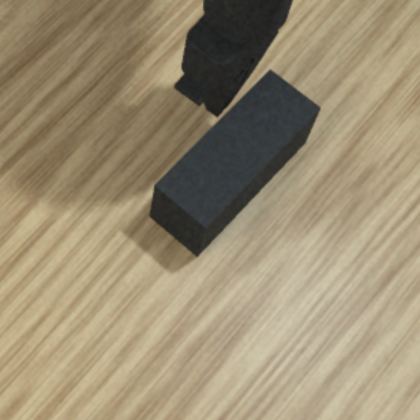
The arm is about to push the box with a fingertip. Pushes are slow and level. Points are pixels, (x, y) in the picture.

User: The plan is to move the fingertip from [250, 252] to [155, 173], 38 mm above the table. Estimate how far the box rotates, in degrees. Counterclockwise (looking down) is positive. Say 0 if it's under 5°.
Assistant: -45
